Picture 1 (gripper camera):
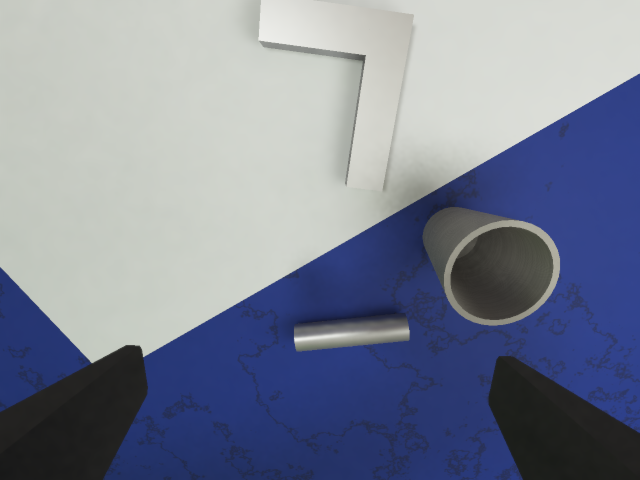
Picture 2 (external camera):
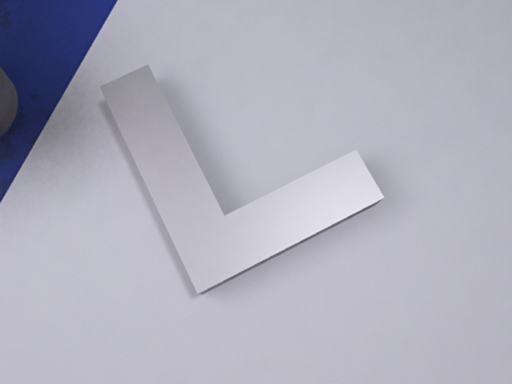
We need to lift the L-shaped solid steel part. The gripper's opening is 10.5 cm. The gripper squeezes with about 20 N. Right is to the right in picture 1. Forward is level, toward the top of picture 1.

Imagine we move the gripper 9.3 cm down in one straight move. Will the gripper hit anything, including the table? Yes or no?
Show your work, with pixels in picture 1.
Path of the gripper's tip: (318, 373) to (321, 262)
Height above the table: 16.0 cm to 6.7 cm
Nothing is in the way.
Answer: No

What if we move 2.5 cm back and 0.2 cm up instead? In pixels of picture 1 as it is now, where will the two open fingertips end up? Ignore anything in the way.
(154, 438) and (483, 448)

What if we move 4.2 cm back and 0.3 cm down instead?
(167, 464) and (470, 473)
